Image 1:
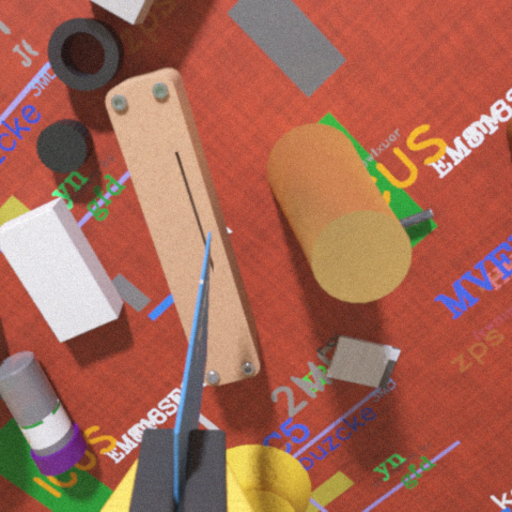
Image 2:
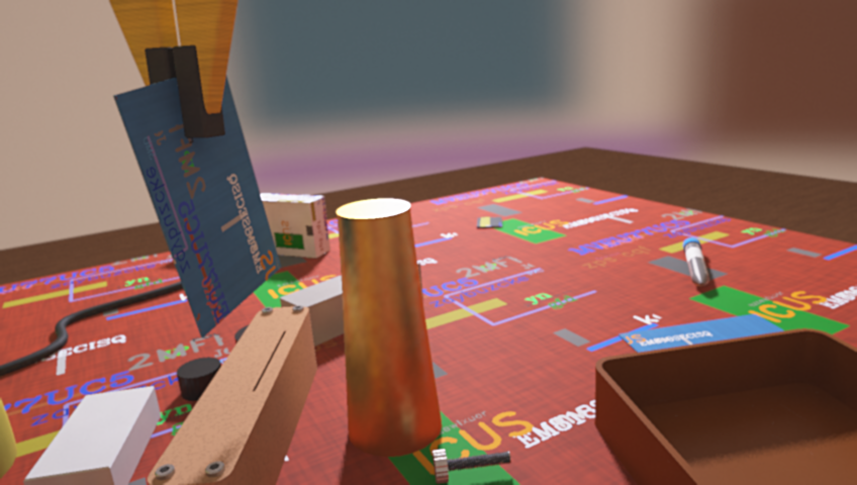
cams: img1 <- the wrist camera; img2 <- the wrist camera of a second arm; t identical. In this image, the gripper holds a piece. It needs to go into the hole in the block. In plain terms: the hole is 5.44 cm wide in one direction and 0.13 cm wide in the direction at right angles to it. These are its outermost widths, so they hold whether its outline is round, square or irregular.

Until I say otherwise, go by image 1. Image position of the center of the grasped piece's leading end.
x=207, y=298
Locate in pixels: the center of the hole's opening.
x=196, y=214
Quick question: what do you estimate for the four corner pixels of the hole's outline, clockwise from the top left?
x=175, y=154, x=178, y=153, x=215, y=271, x=212, y=271
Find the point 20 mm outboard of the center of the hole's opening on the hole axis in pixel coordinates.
x=193, y=232
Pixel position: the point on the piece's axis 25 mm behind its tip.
x=201, y=343
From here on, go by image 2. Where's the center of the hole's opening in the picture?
x=270, y=358
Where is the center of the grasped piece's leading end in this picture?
x=245, y=299
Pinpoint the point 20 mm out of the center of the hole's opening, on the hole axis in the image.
x=264, y=317
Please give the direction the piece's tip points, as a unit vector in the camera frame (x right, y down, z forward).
[0.15, 0.90, 0.40]
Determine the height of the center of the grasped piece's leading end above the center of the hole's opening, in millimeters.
36.6
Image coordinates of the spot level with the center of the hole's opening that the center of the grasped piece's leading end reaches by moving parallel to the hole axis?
x=259, y=381
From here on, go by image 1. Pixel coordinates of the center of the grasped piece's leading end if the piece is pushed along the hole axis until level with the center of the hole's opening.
x=210, y=257
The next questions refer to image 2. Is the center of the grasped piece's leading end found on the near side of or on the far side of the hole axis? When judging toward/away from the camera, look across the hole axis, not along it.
Near side
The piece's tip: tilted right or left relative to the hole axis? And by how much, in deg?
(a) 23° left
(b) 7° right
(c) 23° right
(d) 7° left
b
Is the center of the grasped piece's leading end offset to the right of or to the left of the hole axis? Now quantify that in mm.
6.1 mm left
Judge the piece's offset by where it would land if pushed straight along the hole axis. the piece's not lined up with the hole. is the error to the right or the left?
to the left
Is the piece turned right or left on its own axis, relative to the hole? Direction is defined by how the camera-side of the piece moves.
Left
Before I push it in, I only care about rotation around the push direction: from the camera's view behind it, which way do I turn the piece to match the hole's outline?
Counterclockwise
